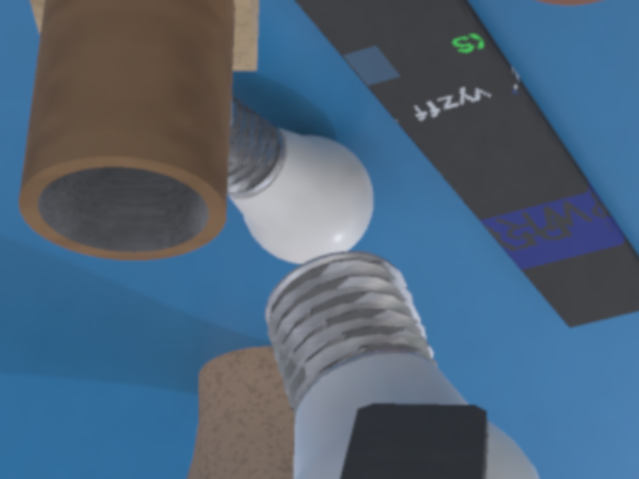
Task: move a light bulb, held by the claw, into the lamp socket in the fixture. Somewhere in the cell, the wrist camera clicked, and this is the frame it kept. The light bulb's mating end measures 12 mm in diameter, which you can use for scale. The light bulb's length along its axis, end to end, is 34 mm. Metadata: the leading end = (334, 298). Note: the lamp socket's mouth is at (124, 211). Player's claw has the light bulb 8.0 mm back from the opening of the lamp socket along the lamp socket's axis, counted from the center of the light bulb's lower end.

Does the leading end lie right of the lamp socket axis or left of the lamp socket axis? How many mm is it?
Right, 17.1 mm
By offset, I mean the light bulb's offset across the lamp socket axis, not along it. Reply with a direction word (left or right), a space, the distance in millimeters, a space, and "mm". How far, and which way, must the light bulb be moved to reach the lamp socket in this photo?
left 17.1 mm
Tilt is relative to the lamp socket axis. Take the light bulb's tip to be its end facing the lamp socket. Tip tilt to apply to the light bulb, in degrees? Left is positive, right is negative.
-13°
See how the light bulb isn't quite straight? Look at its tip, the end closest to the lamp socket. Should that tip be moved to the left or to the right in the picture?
Right
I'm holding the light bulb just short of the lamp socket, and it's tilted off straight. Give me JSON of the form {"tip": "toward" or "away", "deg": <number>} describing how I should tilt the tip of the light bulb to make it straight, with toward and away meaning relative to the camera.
{"tip": "toward", "deg": 16}
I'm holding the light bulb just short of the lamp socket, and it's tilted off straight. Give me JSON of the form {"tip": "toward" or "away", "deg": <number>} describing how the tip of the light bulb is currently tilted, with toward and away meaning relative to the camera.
{"tip": "away", "deg": 16}
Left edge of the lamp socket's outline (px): (38, 208)
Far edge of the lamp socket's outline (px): (127, 252)
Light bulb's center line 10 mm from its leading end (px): (365, 388)
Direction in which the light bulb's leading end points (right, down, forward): [-0.38, -0.66, 0.65]
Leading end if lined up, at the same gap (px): (117, 296)
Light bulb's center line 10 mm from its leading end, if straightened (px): (334, 409)
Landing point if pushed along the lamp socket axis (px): (334, 216)
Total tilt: 20°
